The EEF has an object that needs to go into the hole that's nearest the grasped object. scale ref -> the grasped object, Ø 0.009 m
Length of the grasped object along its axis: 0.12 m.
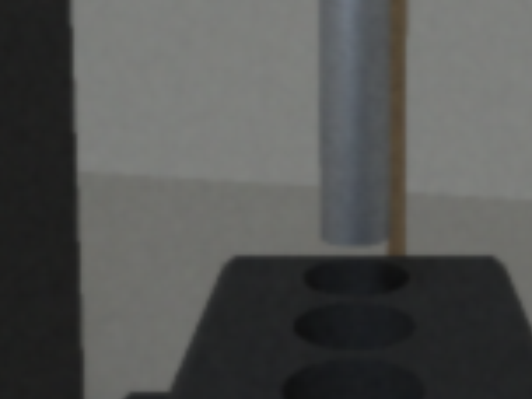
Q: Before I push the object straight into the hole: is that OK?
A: Yes. It's lined up and straight, so slide it straight in.
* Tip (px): [354, 236]
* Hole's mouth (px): [354, 324]
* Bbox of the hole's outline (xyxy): [293, 302, 415, 350]
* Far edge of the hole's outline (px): [354, 302]
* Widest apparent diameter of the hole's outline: 123 px
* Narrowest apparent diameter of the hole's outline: 48 px
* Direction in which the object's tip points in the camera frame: [0.00, 0.99, 0.12]
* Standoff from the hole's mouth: 11.9 mm
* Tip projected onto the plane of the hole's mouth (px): [354, 324]
